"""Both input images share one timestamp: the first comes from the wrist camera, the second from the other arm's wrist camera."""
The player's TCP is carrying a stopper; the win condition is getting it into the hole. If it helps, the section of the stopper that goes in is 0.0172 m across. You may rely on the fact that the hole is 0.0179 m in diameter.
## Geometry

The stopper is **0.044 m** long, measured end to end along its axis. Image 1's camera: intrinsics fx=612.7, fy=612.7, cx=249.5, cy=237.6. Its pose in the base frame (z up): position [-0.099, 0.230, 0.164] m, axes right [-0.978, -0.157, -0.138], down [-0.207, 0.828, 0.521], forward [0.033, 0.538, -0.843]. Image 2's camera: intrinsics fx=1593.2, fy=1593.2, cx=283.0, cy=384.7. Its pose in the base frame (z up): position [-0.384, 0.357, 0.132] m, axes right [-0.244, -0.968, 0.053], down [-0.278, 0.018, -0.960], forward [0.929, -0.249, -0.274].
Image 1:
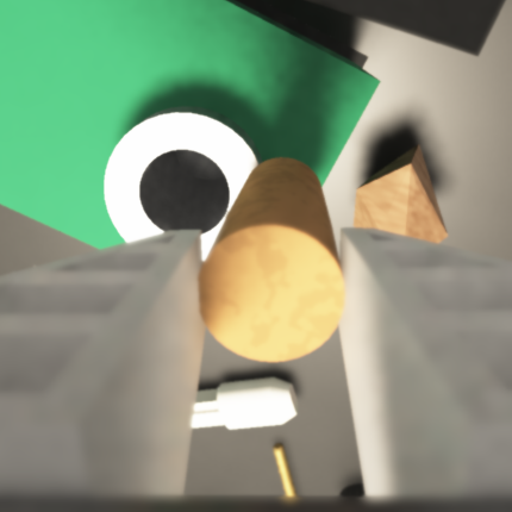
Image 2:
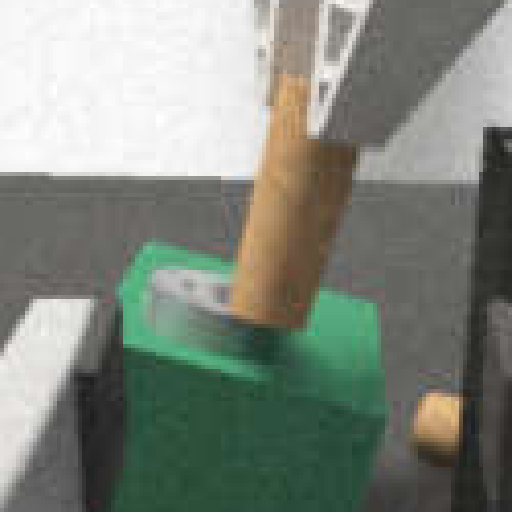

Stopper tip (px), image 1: [282, 197]
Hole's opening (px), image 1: [184, 194]
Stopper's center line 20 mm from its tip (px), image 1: [277, 231]
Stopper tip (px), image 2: [266, 318]
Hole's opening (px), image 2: [227, 294]
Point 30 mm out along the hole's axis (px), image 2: [266, 149]
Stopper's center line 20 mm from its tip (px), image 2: [294, 216]
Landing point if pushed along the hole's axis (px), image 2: [264, 326]
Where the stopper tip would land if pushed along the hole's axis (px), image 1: [282, 195]
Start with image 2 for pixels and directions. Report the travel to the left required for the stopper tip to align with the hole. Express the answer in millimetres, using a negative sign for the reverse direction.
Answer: +9
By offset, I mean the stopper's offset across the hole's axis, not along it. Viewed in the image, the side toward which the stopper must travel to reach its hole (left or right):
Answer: Left
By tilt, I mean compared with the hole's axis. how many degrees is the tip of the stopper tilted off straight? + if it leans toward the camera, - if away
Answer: +2°
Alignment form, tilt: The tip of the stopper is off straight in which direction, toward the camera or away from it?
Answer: The tip is off straight by 2° toward the camera.
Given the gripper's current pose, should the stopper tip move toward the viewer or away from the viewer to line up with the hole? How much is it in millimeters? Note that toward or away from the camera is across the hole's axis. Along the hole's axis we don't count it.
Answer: 17 mm away
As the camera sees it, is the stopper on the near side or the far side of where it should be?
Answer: the near side
